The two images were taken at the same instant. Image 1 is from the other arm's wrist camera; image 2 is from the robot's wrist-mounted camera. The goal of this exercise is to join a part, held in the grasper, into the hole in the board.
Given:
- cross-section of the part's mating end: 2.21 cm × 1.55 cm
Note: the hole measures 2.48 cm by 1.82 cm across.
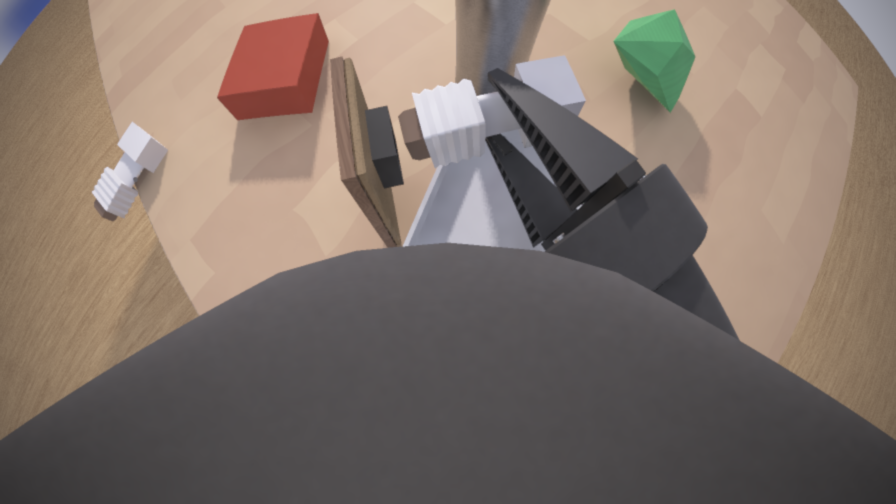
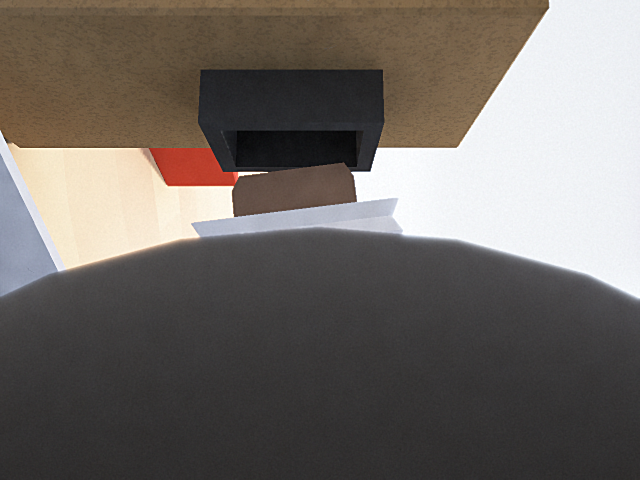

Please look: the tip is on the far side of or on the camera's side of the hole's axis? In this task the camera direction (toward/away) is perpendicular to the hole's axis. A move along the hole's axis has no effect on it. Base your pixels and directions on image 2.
Far side
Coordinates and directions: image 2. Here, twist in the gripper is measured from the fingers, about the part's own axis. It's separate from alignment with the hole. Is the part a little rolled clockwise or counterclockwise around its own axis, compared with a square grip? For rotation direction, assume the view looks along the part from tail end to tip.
Counterclockwise
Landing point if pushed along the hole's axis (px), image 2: (295, 156)
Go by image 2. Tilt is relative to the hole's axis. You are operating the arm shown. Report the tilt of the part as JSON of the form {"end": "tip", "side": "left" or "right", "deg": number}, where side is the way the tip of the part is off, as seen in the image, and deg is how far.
{"end": "tip", "side": "left", "deg": 6}
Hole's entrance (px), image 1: (396, 146)
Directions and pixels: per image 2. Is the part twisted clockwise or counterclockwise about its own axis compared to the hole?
Counterclockwise
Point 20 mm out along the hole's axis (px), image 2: (293, 254)
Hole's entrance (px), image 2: (294, 150)
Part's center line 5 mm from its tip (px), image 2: (297, 204)
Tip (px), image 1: (405, 138)
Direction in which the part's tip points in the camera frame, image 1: [-0.96, 0.26, 0.05]
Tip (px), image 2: (295, 179)
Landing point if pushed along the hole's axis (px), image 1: (395, 140)
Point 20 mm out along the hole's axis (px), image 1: (440, 138)
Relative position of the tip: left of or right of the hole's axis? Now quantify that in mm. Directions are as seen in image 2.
0.2 mm right
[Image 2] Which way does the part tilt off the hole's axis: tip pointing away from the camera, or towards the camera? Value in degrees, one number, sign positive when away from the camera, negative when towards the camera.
-2
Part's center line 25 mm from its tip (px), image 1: (459, 123)
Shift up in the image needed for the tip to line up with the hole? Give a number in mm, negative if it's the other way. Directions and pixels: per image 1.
-2.8
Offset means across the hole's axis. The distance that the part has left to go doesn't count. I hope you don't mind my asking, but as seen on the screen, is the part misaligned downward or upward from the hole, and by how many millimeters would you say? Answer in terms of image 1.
Upward, 2.8 mm
